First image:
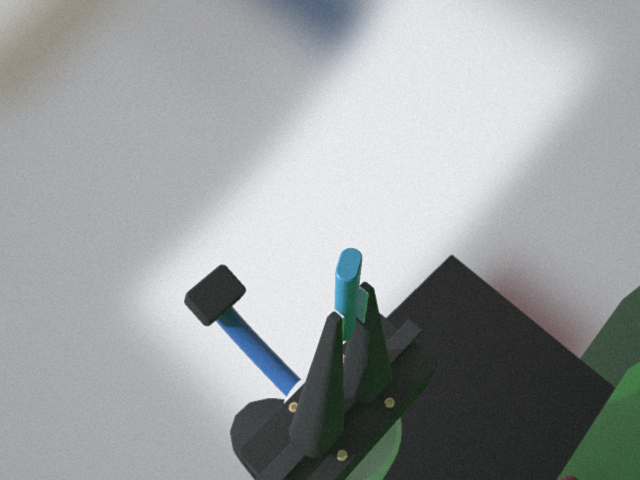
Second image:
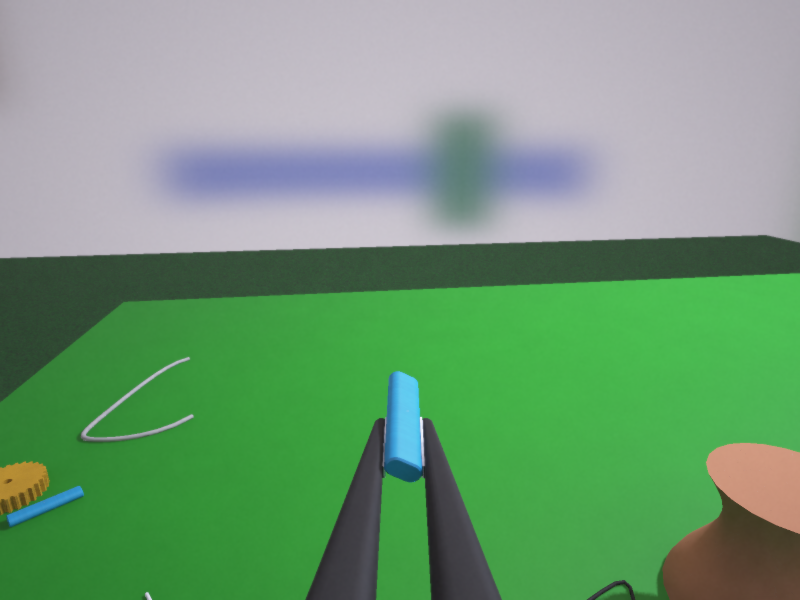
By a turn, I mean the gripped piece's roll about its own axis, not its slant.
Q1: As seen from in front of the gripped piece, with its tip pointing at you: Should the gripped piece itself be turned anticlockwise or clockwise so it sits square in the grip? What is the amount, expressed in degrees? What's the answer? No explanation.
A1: Clockwise, 28°
